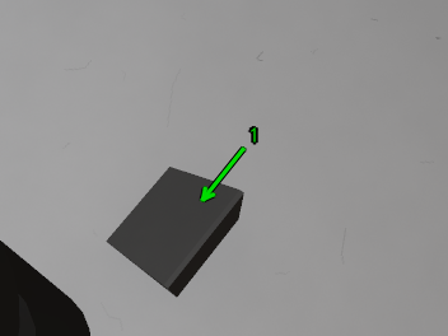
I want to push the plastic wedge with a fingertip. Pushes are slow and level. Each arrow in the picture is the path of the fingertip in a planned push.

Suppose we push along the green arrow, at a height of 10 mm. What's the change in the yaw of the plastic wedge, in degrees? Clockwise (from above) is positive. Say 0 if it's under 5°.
0
